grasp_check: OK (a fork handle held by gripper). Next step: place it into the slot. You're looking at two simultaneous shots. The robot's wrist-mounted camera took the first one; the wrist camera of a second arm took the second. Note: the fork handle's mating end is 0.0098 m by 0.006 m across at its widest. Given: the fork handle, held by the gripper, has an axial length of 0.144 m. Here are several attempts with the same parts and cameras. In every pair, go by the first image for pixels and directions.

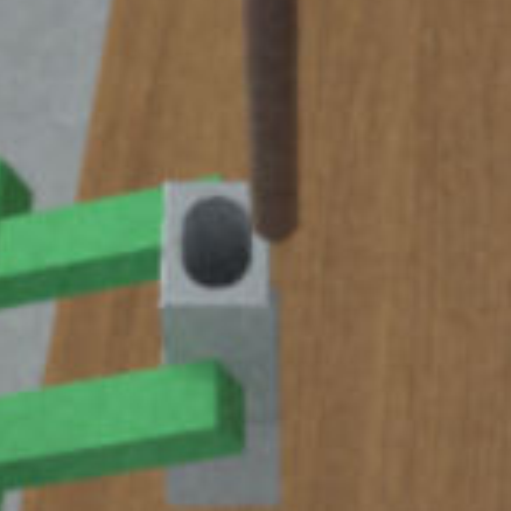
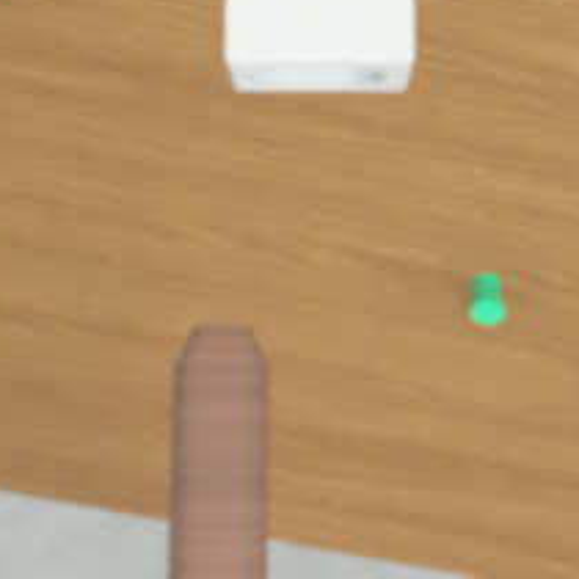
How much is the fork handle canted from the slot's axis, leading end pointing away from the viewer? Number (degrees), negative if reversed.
0
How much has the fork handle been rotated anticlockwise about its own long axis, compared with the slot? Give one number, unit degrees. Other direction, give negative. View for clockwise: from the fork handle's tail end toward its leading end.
0
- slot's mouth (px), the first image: [216, 241]
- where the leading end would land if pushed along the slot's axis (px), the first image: [274, 312]

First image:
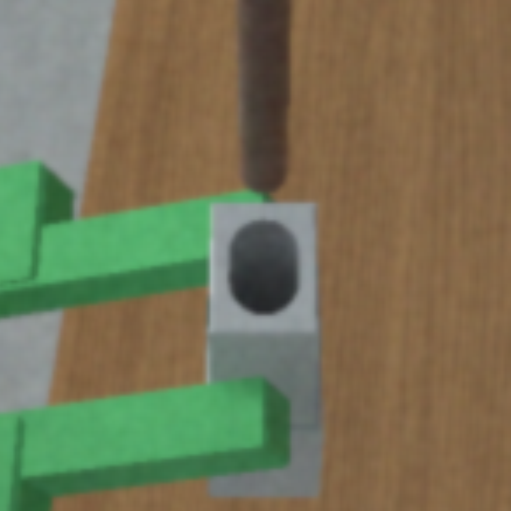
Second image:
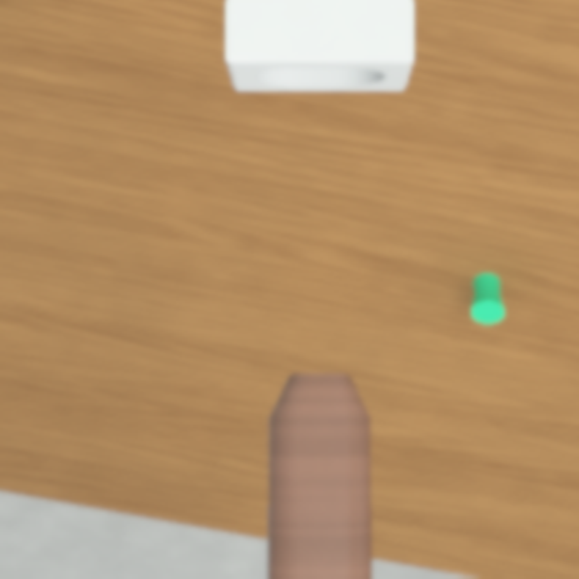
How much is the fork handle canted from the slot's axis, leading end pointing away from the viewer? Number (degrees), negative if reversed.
0
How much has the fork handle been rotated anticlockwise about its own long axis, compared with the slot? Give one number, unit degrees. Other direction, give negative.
0
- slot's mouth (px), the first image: [264, 266]
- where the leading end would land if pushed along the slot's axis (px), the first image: [264, 266]

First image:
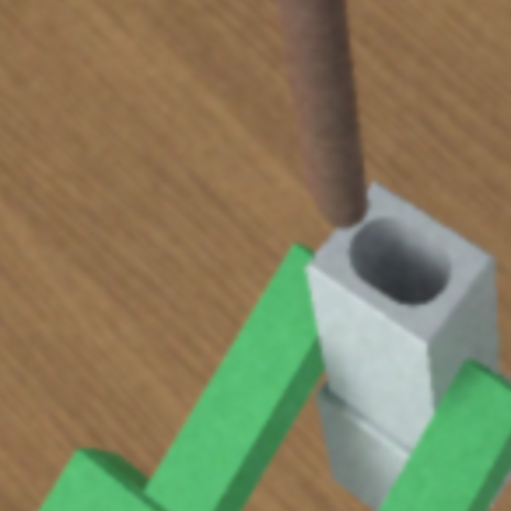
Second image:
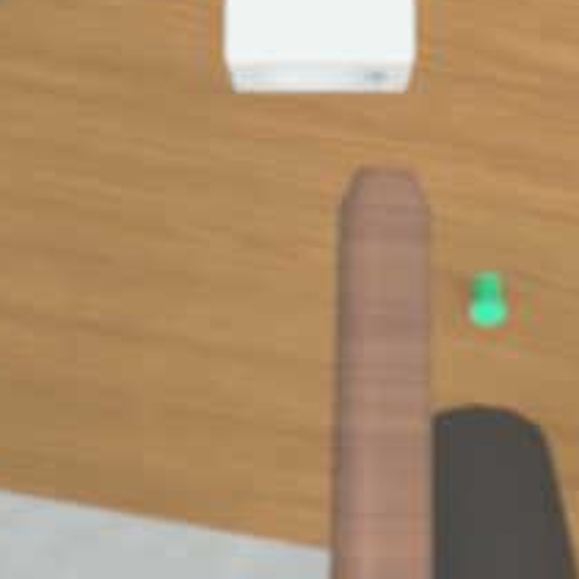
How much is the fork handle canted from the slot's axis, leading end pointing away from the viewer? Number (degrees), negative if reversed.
2
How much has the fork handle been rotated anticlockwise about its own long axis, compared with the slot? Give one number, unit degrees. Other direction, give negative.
-26
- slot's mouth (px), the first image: [399, 260]
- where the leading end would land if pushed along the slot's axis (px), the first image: [345, 248]

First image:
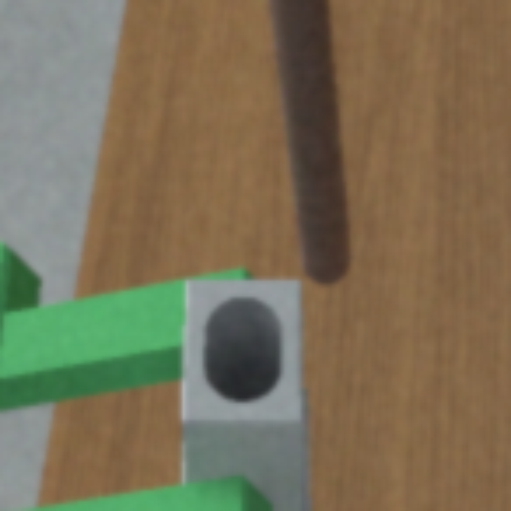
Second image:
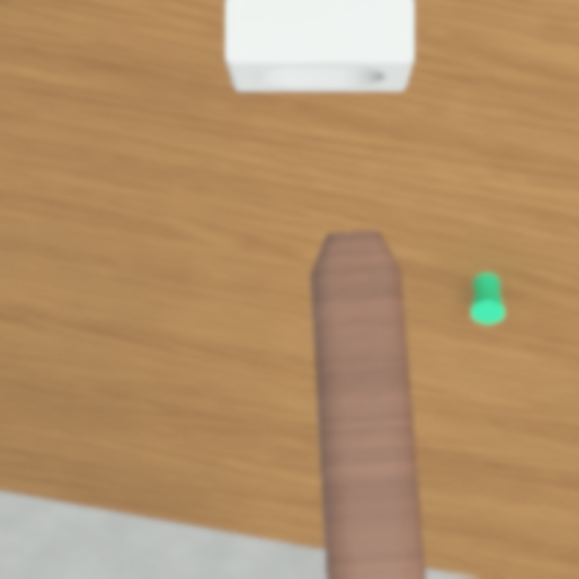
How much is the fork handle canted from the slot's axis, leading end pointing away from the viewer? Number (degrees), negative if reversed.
-3
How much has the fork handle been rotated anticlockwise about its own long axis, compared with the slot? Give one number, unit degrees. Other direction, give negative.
0
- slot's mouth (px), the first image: [243, 348]
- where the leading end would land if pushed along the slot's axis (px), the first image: [324, 320]
